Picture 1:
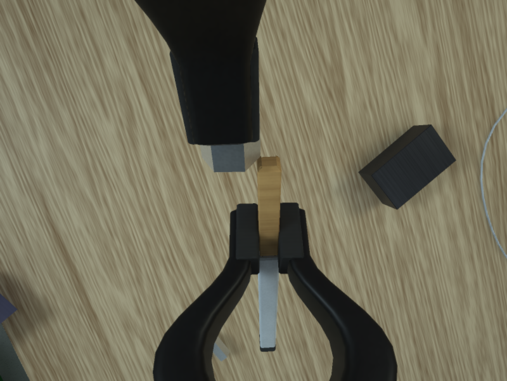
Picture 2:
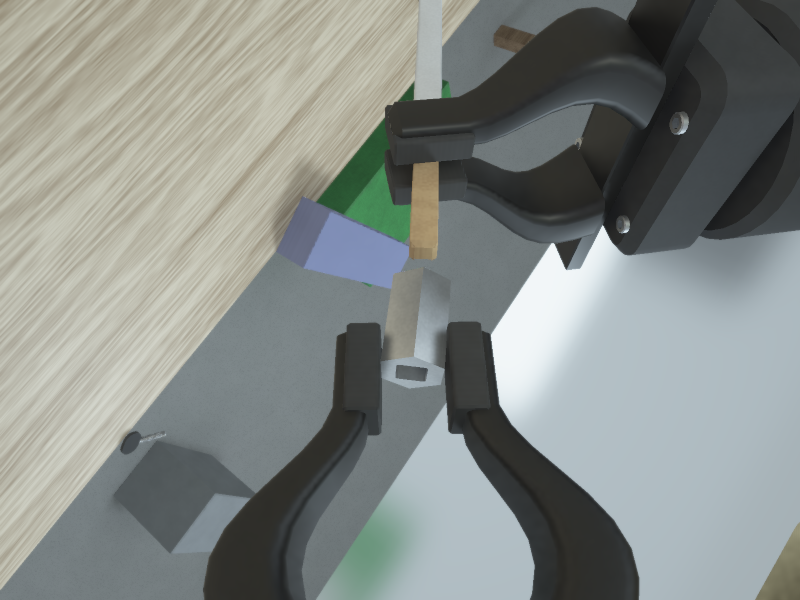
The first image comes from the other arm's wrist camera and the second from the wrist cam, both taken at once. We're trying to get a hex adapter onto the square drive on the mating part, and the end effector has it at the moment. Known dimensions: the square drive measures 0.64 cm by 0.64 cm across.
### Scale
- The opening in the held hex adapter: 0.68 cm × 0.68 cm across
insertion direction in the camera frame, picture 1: [0.01, 0.72, 0.69]
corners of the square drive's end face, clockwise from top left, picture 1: x=258, y=155, x=277, y=155, x=279, y=167, x=259, y=167

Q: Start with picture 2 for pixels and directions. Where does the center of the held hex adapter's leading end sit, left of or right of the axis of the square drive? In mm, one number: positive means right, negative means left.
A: -0.3
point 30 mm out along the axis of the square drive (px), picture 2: x=419, y=374
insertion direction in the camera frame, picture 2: [0.04, -0.83, 0.55]
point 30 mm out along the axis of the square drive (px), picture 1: x=270, y=47
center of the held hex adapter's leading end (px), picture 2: x=421, y=285
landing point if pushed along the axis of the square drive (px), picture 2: x=421, y=279
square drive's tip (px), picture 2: x=423, y=253
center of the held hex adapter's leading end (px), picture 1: x=231, y=157
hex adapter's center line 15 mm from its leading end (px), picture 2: x=415, y=340

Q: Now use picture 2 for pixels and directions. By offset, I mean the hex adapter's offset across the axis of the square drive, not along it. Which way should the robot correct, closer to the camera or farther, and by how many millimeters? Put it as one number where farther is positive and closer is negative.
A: -10.0 mm

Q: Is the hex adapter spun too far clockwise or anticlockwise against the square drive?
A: clockwise

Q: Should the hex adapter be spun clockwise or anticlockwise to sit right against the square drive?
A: anticlockwise
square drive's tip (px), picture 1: x=269, y=161
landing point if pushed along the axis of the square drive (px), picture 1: x=231, y=162

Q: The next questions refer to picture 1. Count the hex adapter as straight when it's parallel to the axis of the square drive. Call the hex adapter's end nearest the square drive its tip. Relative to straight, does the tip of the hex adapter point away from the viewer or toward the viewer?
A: toward

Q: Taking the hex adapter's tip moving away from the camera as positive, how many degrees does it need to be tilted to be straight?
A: 4°
